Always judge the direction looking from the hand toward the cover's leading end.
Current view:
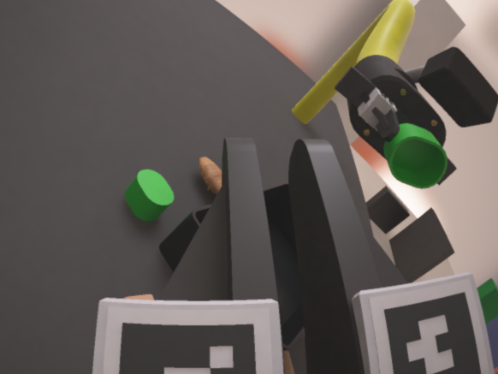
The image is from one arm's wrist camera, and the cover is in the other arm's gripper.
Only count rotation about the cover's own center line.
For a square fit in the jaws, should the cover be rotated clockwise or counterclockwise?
counterclockwise
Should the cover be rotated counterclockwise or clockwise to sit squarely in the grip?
counterclockwise
